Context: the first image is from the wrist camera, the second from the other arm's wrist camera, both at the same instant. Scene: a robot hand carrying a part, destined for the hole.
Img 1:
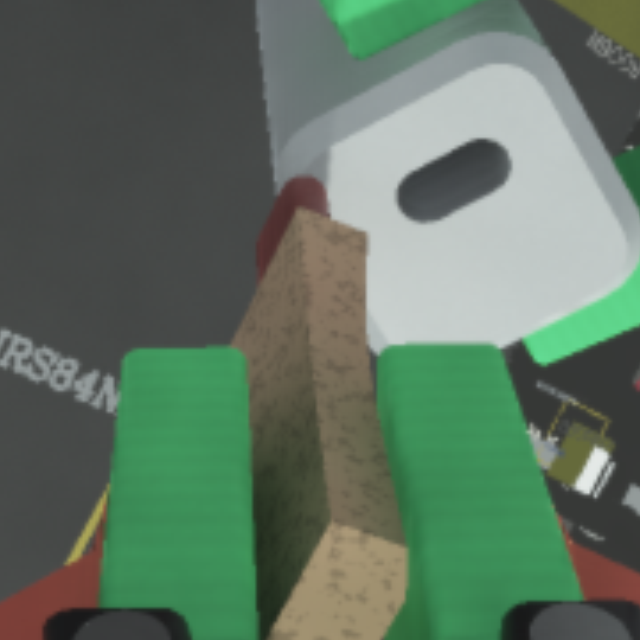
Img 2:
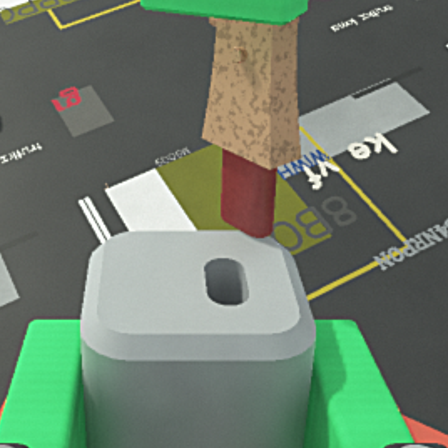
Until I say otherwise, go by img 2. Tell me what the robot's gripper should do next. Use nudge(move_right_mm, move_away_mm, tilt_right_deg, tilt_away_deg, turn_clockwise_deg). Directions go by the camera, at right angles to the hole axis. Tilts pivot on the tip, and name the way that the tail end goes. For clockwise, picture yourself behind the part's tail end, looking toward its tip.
nudge(-2.2, -14.0, 1, -1, 36)
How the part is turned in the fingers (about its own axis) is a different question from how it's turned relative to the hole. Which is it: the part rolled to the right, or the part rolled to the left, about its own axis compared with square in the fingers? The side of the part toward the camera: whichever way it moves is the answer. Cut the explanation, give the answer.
left
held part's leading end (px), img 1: (291, 219)
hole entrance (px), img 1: (453, 181)
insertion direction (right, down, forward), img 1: [-0.01, -0.33, 0.94]
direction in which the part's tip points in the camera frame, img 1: [0.01, -0.35, 0.94]
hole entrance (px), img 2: (226, 280)
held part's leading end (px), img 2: (246, 224)
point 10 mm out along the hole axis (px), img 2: (229, 211)
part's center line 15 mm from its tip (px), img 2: (250, 127)
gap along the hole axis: 0.2 mm
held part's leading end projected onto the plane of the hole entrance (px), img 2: (245, 225)
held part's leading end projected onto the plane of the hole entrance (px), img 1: (290, 217)
